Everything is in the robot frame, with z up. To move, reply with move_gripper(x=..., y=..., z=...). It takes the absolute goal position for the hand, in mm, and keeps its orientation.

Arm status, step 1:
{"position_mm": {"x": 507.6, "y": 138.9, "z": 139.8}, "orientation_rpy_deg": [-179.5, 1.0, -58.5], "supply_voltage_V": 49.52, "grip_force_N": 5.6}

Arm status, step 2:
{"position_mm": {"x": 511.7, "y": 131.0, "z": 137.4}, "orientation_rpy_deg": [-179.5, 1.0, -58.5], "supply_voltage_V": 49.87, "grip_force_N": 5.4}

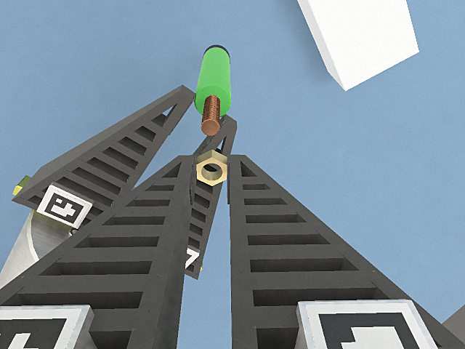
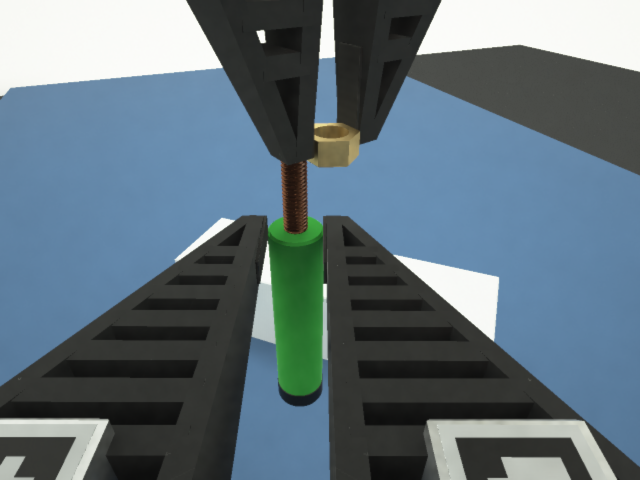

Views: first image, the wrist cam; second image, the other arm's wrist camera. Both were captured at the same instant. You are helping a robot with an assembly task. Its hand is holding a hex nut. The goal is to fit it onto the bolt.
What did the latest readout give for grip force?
5.4 N
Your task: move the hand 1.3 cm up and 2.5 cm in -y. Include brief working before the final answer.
Now at {"x": 511.7, "y": 131.0, "z": 137.4}
Move by {"x": 0.0, "y": -25.0, "z": 13.0}
x: 511.7 + 0.0 = 511.7
y: 131.0 - 25.0 = 106.0
z: 137.4 + 13.0 = 150.4
So: move_gripper(x=511.7, y=106.0, z=150.4)
